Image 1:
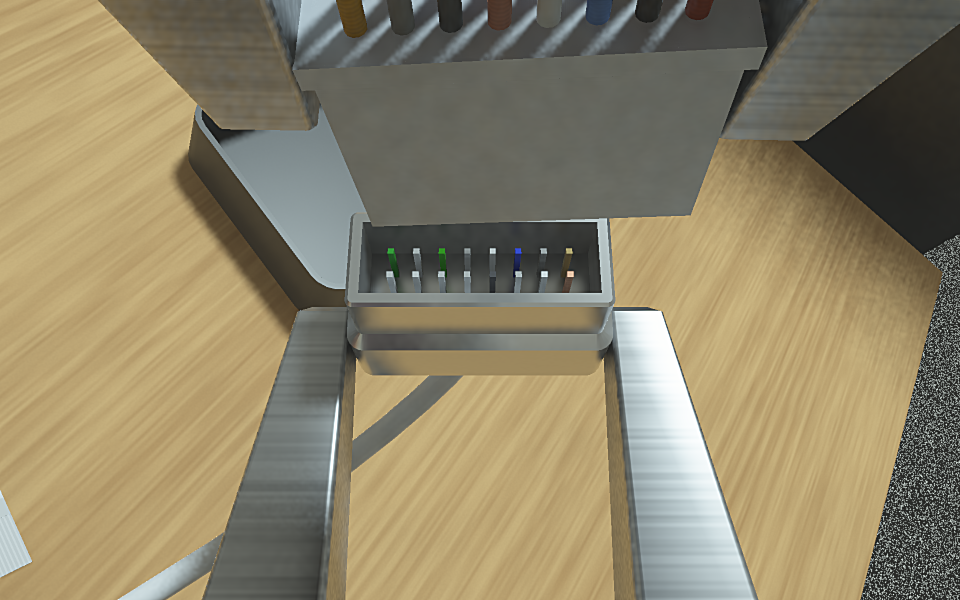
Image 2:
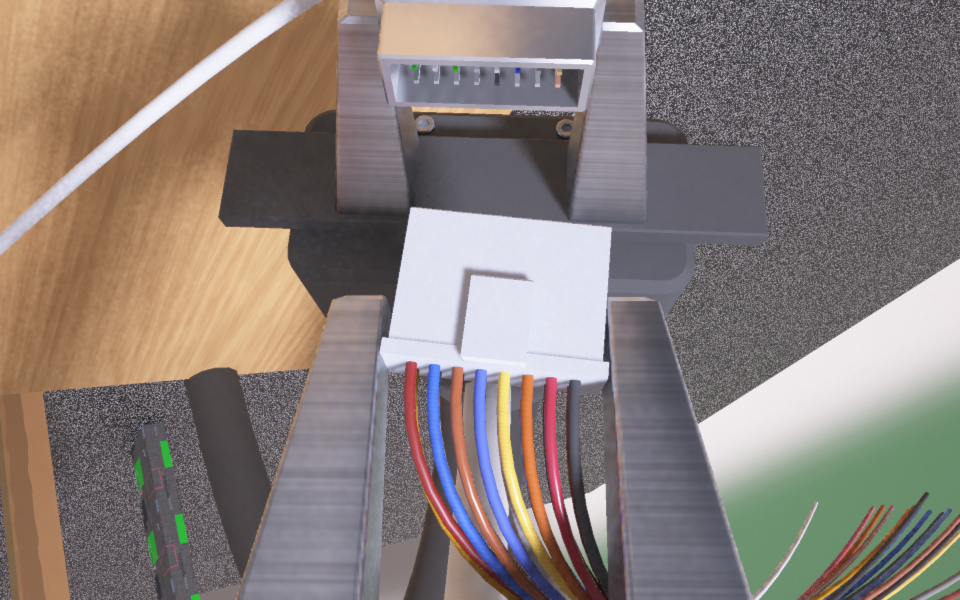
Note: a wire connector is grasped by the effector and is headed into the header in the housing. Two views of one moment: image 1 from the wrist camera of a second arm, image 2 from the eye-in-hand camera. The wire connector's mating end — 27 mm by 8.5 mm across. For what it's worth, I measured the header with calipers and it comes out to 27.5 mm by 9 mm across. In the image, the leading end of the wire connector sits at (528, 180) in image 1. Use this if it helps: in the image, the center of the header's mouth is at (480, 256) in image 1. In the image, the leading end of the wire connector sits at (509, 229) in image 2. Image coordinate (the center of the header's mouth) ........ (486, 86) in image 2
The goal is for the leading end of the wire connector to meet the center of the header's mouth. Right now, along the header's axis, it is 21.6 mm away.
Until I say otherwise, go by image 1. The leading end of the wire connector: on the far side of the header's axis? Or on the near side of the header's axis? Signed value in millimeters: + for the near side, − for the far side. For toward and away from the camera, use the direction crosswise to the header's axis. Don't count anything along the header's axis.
2.6

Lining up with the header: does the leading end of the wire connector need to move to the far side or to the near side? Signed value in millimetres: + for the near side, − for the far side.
-2.6

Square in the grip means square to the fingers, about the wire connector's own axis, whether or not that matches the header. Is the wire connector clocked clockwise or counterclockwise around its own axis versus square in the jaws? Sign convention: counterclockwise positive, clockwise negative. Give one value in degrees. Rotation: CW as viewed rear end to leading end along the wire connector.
0.0

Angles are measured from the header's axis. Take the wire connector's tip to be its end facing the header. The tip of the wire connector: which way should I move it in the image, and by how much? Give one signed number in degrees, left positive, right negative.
4.2°
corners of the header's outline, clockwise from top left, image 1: (362, 222), (597, 222), (601, 293), (358, 293)
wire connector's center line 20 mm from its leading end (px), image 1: (523, 12)
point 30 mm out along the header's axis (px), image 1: (480, 92)
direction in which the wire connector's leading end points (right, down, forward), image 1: [0.07, 0.39, 0.92]
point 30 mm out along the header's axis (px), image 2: (476, 276)
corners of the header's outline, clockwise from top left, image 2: (388, 63), (584, 69), (577, 107), (395, 101)
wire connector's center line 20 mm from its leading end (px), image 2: (493, 367)
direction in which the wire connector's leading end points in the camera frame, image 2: [0.12, -0.93, 0.35]
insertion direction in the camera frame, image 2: [0.05, -0.94, 0.35]
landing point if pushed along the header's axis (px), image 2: (514, 98)
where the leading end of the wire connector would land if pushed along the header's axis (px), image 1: (517, 279)

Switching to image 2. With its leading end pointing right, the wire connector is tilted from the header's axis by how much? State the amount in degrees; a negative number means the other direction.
4.2

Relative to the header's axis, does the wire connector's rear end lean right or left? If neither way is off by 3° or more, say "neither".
left
